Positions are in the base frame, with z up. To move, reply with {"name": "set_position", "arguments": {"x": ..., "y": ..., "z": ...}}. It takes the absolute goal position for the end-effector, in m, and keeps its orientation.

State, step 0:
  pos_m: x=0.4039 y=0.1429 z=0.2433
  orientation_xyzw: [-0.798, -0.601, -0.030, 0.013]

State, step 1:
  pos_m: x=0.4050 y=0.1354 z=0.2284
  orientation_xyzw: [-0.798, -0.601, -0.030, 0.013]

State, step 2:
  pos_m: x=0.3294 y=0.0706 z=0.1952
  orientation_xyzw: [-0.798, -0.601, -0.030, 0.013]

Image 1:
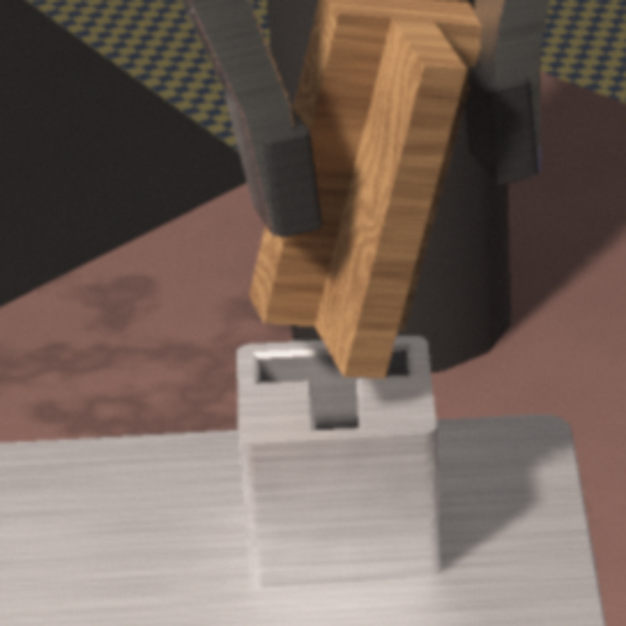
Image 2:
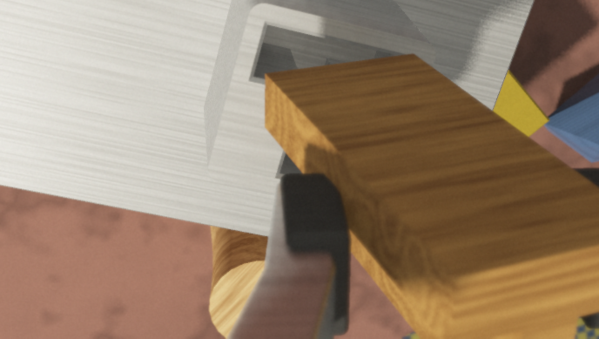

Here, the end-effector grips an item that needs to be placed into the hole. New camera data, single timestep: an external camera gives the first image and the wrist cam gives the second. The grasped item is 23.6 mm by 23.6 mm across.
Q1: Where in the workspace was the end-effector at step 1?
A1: x=0.4050 y=0.1354 z=0.2284
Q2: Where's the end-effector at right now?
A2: x=0.3294 y=0.0706 z=0.1952
